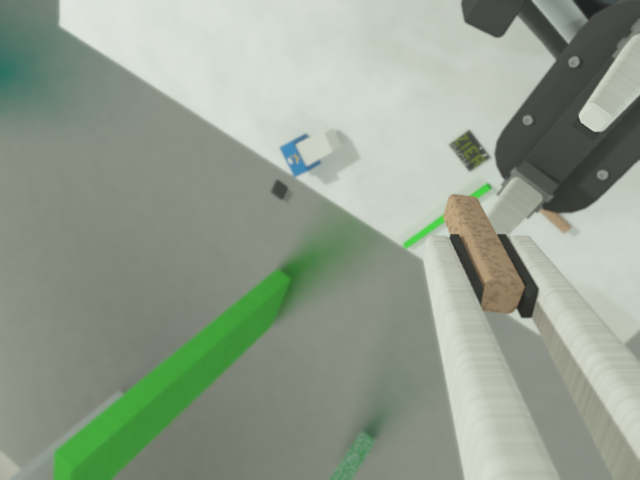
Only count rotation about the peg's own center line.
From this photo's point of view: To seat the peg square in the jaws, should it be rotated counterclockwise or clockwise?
Counterclockwise

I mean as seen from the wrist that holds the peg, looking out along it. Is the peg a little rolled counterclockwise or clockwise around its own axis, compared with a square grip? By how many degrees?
Clockwise, 8 degrees

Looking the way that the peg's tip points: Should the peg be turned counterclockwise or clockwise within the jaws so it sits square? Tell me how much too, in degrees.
Counterclockwise, 8 degrees

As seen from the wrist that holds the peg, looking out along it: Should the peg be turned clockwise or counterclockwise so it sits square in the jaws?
Counterclockwise
